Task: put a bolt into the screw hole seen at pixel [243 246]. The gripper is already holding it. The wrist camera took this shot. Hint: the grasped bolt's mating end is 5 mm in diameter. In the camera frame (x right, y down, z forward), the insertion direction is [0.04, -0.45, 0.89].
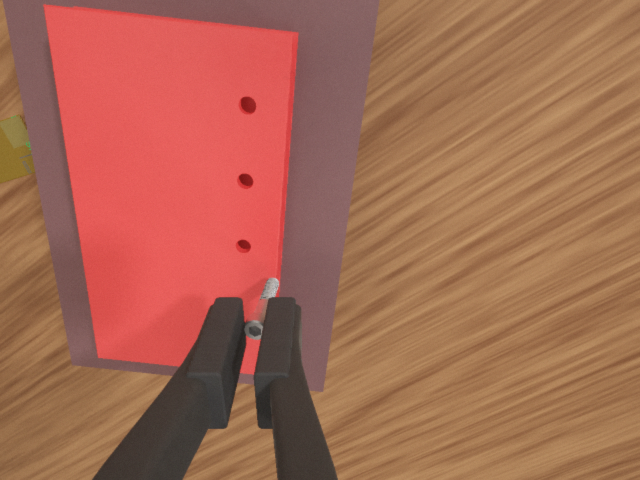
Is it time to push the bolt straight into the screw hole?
Not yet. Tilt the bolt's back end 3 degrees to the right, pivoting on its tip. Shift the bolt 15 mm to the left and 8 mm toward the viewer. Then push it straight in.
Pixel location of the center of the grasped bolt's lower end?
x=272, y=282
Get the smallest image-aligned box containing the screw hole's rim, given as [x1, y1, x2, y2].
[235, 239, 250, 253]
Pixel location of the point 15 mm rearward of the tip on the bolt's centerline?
x=264, y=305
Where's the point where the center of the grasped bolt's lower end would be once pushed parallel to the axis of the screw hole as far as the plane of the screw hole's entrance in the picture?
x=274, y=276
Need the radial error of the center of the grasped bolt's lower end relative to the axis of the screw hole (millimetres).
17
